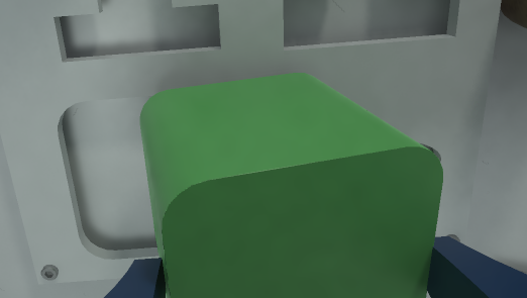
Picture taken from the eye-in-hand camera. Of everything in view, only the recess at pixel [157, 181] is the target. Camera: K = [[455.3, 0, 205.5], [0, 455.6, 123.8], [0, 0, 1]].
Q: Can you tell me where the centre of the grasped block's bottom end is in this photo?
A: [237, 167]

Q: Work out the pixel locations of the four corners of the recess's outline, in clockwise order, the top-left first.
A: [51, 103], [242, 88], [250, 249], [84, 261]

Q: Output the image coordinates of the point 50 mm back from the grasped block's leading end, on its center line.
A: [299, 270]

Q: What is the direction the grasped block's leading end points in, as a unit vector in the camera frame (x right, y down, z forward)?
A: [-0.20, -0.36, 0.91]

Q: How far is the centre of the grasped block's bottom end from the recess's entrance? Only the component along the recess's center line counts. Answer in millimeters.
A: 7.9 mm

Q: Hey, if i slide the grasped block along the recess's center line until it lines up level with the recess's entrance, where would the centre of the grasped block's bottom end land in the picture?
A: [235, 156]

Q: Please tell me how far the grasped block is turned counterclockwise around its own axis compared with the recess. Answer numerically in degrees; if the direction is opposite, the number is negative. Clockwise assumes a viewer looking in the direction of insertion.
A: 0.0

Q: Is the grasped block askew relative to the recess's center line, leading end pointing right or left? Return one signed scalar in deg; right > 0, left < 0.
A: -10.7

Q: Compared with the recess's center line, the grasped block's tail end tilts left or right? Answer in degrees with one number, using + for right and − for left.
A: +10.7

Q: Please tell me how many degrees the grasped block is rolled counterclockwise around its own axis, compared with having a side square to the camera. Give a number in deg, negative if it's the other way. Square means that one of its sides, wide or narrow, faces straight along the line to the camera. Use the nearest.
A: -24.6

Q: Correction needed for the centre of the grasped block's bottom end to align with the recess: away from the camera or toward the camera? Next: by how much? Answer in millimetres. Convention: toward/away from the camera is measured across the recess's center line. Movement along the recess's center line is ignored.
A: away, 9.1 mm

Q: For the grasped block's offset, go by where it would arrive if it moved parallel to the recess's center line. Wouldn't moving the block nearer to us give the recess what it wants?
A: No

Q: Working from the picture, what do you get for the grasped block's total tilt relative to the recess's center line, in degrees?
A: 10.7°
